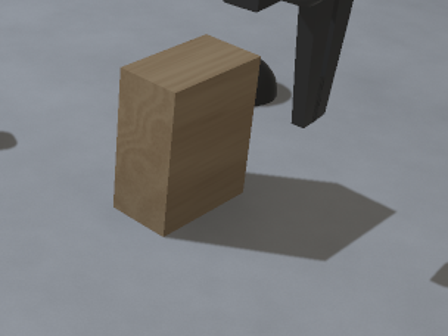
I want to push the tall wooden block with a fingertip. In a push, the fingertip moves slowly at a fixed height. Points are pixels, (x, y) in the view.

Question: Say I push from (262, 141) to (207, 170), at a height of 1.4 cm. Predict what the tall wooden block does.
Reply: It slides, and turns clockwise by about 10° (seen from above).
